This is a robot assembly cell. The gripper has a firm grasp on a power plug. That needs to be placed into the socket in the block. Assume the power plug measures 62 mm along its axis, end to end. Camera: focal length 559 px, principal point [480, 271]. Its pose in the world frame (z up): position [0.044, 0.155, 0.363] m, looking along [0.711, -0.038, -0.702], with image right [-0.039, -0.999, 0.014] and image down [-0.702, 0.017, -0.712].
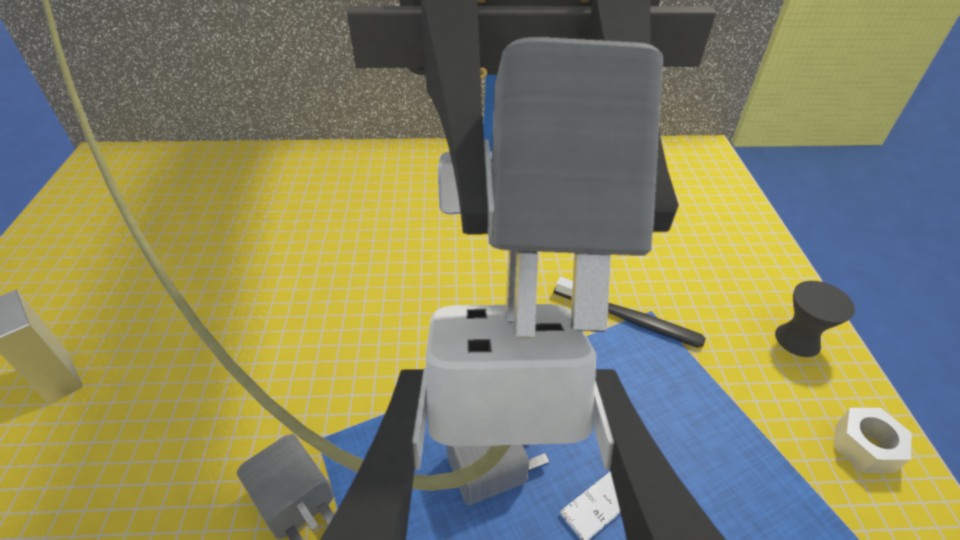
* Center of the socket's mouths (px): [514, 327]
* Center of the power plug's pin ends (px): [557, 329]
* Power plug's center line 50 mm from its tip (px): [567, 119]
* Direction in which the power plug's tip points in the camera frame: [-0.04, 1.00, 0.06]
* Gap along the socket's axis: 2.6 mm
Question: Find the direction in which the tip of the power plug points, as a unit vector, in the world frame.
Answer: [-0.66, 0.06, -0.75]
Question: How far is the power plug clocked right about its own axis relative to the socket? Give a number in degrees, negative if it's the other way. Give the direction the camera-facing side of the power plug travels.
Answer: 0
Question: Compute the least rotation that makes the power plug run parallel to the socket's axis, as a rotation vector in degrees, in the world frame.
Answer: [-3, -12, 2]
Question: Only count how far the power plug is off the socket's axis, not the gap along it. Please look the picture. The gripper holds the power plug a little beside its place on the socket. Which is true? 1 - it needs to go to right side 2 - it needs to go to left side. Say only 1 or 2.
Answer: 2
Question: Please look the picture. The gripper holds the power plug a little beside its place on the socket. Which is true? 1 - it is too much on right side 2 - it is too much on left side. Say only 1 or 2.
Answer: 1
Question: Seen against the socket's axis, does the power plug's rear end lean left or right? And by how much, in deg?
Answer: Right, 1°
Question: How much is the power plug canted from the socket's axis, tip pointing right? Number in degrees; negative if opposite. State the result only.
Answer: -1
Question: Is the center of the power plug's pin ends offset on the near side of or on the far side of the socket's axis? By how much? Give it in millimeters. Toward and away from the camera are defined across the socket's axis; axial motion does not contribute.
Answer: Near side, 7.0 mm
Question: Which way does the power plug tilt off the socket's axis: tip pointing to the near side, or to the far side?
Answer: Near side
